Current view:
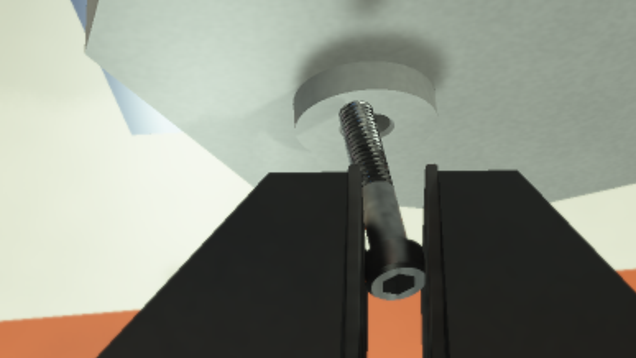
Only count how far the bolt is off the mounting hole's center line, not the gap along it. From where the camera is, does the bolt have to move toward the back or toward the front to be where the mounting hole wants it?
back

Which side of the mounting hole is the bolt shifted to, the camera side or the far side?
The camera side, 6.4 mm.

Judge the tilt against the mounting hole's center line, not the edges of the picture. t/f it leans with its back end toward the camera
true

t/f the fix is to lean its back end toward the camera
false

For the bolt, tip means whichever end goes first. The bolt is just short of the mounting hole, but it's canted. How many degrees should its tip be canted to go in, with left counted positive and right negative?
-6°

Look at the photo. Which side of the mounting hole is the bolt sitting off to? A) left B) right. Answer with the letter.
A

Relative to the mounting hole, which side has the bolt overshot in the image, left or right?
Left

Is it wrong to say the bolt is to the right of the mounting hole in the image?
Yes
